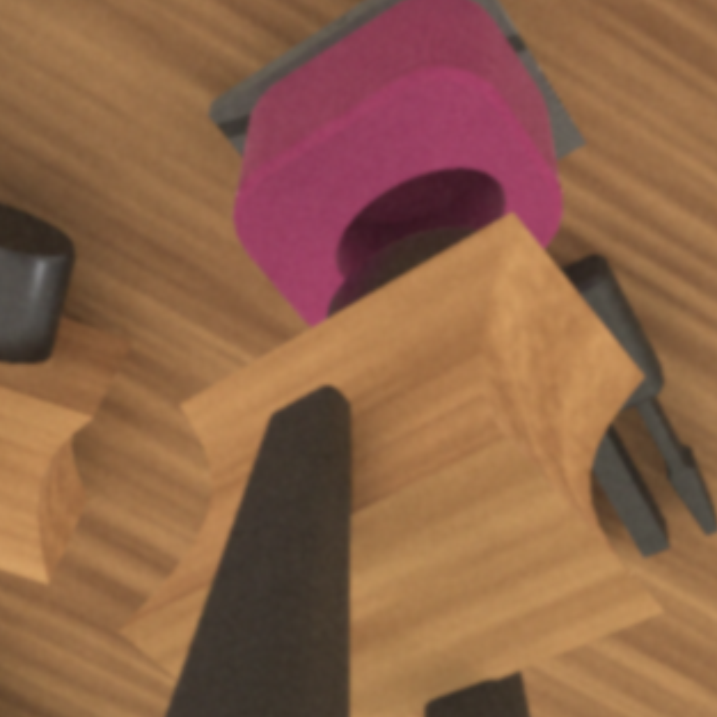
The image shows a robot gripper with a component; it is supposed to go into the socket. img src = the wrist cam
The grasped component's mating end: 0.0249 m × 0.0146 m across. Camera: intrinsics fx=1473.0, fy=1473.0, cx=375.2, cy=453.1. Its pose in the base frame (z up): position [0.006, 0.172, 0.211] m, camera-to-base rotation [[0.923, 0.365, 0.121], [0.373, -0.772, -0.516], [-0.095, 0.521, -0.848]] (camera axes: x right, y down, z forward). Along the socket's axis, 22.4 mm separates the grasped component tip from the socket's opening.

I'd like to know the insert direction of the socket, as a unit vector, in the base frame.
[-0.12, 0.08, -0.99]

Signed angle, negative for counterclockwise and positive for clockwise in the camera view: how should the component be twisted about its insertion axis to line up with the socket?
3°

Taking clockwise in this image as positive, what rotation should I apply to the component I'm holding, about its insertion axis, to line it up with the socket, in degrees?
+3°

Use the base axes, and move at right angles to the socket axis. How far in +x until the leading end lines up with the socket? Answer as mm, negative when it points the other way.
2.4

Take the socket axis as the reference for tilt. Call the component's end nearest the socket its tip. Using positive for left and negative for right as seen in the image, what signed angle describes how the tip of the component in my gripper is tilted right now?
-4°

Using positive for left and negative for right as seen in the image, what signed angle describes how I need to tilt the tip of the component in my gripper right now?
4°

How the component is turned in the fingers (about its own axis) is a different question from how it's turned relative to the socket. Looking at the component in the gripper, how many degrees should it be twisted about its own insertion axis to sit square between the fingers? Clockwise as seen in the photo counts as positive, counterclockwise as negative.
3°

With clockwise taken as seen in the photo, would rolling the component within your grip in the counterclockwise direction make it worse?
Yes

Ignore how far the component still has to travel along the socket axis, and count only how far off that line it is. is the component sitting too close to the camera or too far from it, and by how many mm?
too close to the camera, 5.1 mm

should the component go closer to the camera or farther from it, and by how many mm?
farther from the camera, 5.1 mm

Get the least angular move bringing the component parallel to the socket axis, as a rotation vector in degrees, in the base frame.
[-5, 2, 1]

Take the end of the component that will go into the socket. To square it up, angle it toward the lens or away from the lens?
Away from the lens

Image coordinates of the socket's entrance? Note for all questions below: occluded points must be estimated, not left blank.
[419, 231]

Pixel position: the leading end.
[416, 288]

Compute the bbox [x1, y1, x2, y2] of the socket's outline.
[335, 167, 505, 291]

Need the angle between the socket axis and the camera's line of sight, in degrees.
30

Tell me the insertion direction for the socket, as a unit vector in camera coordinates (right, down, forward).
[0.02, -0.62, 0.79]

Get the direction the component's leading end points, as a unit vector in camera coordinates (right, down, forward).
[0.08, -0.67, 0.73]

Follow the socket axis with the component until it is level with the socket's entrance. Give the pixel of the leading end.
[415, 197]
